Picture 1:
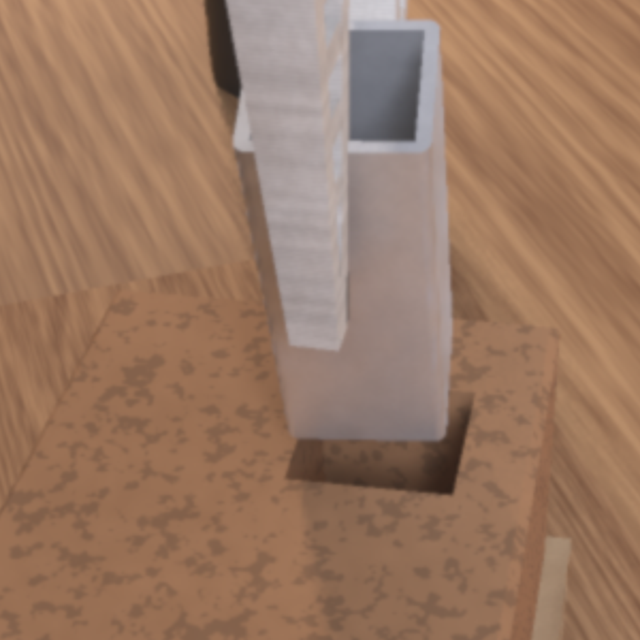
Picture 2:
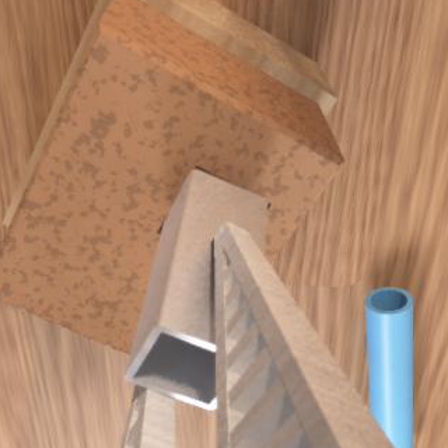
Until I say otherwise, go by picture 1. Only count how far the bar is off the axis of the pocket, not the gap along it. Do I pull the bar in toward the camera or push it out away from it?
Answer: Pull it in toward the camera, 4.4 mm.
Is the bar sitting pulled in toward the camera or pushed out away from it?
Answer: Pushed out away from the camera, 4.4 mm.
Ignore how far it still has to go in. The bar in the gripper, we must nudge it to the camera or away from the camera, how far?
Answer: To the camera, 4.4 mm.
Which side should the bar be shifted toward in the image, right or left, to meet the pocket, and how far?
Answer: Right, 1.2 mm
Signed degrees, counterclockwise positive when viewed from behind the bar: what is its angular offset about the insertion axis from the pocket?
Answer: +5
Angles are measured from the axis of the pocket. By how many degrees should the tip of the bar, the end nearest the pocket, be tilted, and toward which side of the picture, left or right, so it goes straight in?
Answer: 3° to the left
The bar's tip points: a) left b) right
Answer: b
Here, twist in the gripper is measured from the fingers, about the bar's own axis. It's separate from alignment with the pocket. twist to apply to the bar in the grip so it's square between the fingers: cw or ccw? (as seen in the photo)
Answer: cw
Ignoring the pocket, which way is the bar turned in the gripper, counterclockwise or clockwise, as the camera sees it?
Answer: It's turned counterclockwise in the gripper.
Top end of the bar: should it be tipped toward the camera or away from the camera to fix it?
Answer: away
